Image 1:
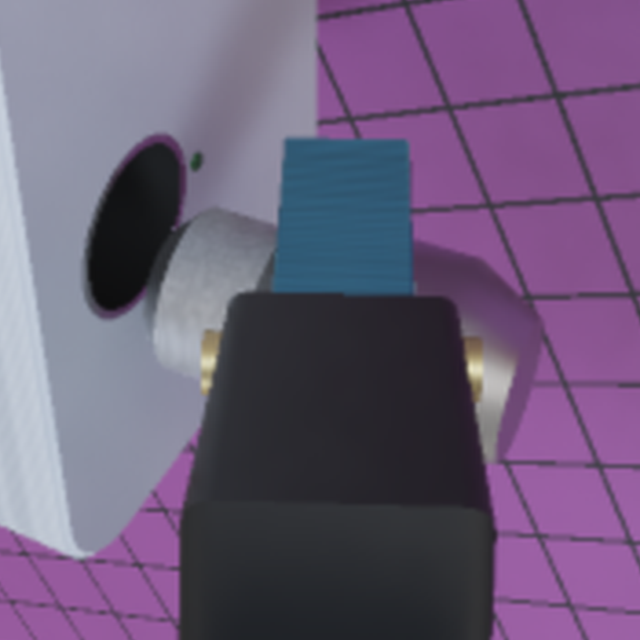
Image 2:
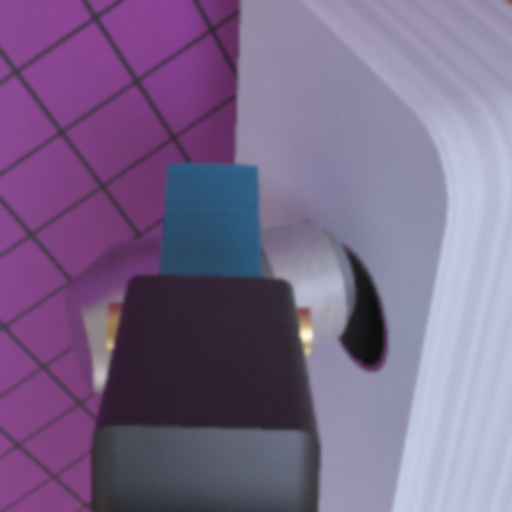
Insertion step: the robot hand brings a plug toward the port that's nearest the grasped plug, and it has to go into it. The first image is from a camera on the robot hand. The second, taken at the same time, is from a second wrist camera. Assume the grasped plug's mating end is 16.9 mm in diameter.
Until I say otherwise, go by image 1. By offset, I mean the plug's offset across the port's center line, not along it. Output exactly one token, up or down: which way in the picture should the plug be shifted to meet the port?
up
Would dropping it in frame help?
No
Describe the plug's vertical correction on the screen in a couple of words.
Move it up
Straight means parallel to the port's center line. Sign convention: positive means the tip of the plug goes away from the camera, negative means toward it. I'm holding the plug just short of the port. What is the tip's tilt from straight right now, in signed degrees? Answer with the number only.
-3
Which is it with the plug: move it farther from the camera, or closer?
Move it closer to the camera, 6 mm.
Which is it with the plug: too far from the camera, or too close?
Too far from the camera, 6 mm.
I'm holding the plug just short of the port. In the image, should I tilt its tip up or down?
Up
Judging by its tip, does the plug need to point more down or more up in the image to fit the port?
up
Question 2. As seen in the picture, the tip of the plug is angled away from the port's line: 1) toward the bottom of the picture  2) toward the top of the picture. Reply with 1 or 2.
1
